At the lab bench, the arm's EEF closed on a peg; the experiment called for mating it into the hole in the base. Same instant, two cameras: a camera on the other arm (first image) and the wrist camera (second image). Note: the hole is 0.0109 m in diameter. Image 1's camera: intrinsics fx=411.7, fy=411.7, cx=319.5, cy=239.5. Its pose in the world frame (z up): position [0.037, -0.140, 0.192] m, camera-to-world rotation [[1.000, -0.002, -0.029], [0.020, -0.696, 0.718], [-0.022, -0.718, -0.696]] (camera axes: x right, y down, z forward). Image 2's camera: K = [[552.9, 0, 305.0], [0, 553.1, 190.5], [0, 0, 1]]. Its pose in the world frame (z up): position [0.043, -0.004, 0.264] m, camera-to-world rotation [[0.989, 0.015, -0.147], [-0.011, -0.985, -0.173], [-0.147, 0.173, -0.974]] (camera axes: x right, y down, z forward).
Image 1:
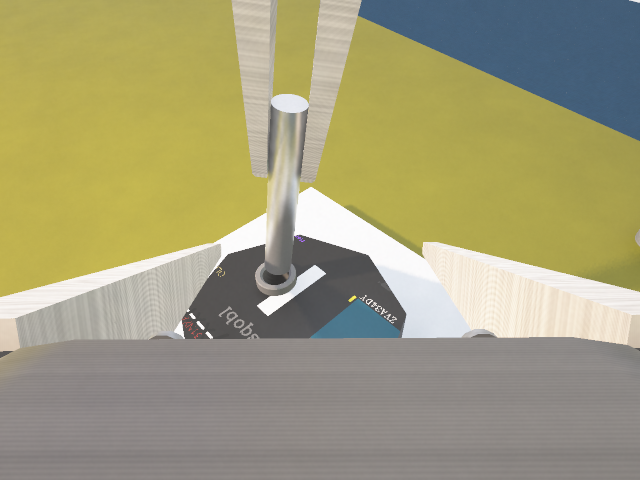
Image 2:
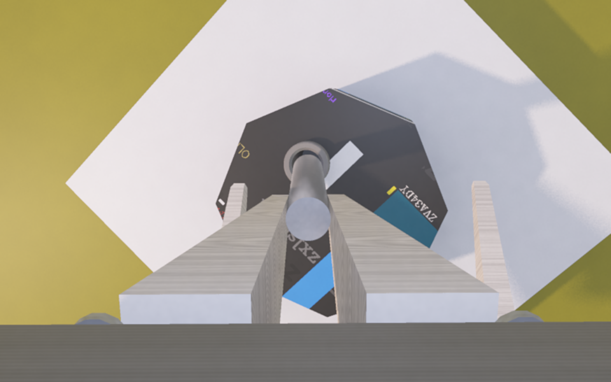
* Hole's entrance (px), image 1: [275, 273]
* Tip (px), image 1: [277, 264]
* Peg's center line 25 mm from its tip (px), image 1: [281, 219]
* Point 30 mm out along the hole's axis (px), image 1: [267, 217]
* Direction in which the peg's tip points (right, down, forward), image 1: [-0.12, 0.69, 0.72]
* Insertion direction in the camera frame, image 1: [0.02, 0.72, 0.70]
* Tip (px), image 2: [307, 169]
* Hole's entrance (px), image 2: [306, 164]
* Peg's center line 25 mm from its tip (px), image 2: [307, 182]
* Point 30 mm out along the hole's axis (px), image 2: [291, 177]
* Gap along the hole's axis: 5.9 mm
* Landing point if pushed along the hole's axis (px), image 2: [310, 166]
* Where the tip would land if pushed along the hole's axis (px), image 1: [279, 274]

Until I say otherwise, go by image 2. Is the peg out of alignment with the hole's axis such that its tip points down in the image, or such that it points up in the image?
Up

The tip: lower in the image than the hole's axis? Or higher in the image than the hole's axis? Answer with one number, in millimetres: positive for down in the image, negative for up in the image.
0.7

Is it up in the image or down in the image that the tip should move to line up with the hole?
Up

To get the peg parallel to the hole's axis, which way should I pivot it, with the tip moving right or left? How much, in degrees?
8 deg right

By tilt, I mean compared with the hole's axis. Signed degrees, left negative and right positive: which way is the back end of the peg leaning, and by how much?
+8°

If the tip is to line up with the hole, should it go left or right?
Left
